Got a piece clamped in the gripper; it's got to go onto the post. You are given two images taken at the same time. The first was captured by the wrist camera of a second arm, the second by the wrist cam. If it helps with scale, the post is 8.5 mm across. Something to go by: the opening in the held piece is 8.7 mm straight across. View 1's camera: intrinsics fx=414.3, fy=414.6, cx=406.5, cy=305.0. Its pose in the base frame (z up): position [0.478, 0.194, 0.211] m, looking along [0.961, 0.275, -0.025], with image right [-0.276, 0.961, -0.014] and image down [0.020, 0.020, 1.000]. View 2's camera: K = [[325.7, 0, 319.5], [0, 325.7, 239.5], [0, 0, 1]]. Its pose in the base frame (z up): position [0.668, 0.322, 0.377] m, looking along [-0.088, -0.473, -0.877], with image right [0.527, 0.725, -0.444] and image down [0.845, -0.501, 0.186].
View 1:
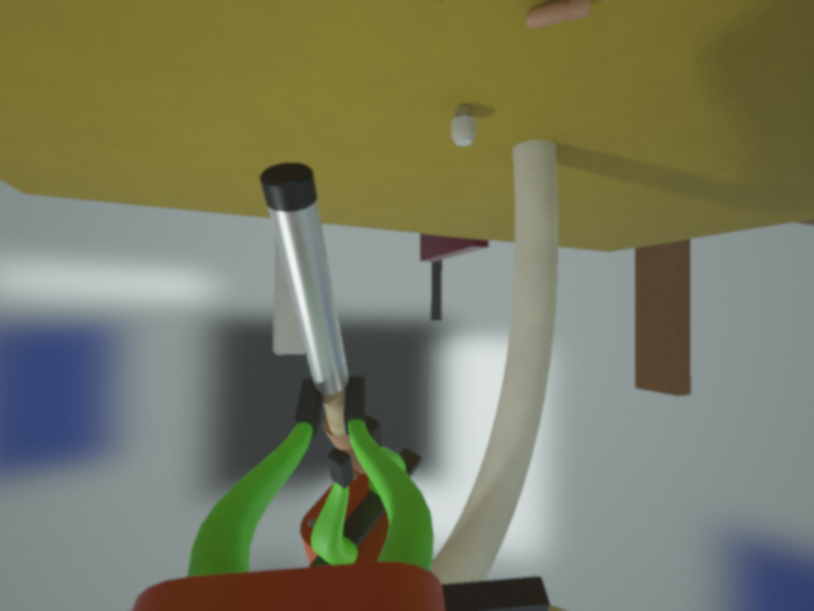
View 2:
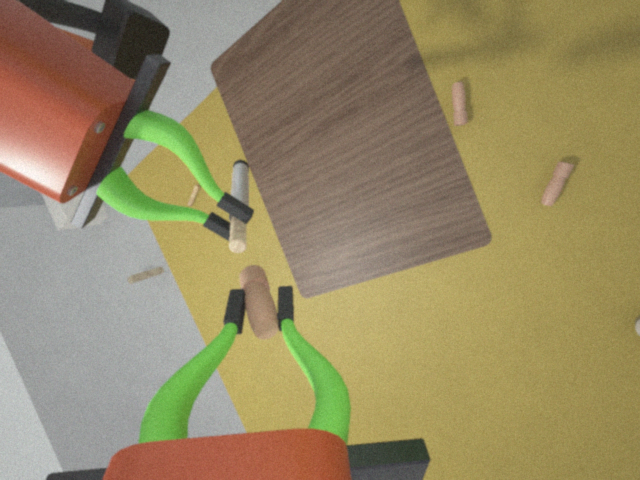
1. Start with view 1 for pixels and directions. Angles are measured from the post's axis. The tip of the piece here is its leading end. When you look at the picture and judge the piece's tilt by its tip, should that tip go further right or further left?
The tip should go further right.
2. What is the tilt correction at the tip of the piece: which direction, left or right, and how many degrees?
Right, 12°
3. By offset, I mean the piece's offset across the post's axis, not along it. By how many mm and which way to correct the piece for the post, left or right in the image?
0.9 mm right
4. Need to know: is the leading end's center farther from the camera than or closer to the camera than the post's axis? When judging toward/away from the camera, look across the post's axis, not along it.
Farther
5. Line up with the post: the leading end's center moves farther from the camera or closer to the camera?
Closer
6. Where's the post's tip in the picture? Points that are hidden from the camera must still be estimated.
[341, 426]
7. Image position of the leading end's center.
[338, 421]
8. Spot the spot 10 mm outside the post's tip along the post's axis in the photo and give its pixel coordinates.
[344, 440]
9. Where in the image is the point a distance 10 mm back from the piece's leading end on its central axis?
[345, 433]
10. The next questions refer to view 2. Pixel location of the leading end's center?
[252, 276]
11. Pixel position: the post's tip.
[237, 247]
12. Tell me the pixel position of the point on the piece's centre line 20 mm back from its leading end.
[258, 300]
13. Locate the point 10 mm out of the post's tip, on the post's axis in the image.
[237, 259]
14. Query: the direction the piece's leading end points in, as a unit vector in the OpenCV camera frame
[-0.31, -0.43, 0.85]
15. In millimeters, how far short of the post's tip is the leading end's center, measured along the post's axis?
12.4 mm
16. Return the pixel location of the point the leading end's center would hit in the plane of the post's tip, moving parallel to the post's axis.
[252, 259]
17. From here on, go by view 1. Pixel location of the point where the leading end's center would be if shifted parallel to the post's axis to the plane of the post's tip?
[334, 404]
